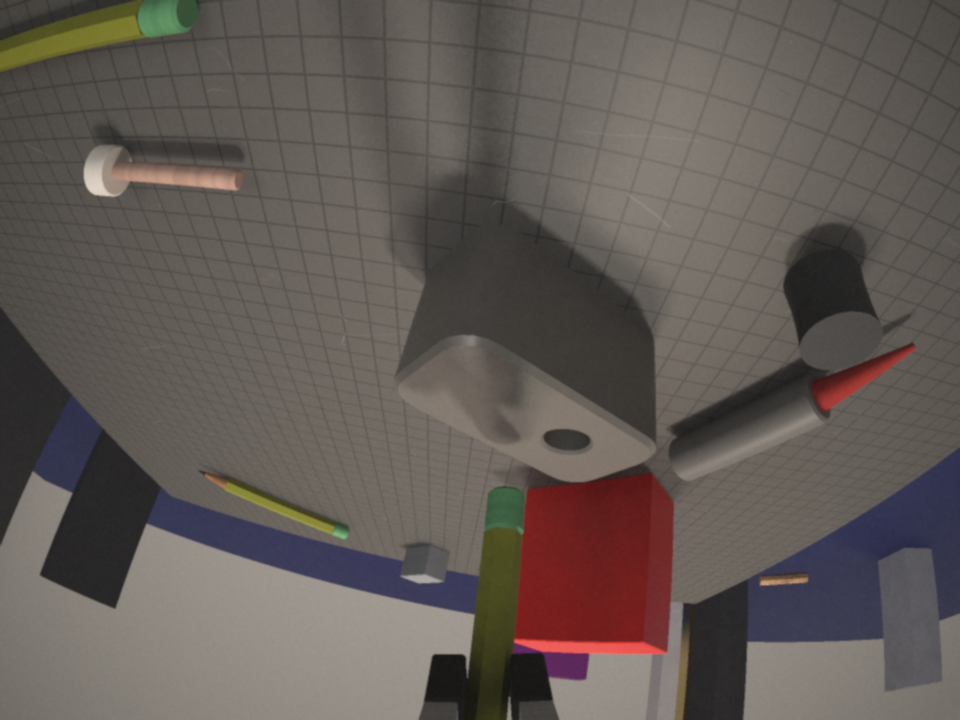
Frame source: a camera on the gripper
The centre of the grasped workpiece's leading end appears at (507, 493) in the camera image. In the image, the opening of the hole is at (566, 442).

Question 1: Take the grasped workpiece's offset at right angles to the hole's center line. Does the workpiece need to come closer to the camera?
Yes.
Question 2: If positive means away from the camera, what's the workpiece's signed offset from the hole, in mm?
+6.3 mm
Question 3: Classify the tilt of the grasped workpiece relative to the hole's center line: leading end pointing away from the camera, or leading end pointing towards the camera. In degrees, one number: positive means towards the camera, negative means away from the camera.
-3.8
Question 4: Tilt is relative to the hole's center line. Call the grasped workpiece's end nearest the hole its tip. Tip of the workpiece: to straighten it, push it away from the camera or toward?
Toward
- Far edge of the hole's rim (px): (564, 453)
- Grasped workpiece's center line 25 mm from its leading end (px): (498, 581)
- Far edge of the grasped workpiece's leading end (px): (506, 499)
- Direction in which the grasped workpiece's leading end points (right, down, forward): [0.10, -0.76, 0.64]
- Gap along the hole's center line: 14.3 mm
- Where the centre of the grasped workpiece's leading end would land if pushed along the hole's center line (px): (514, 446)
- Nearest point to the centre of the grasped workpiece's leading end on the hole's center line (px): (561, 490)
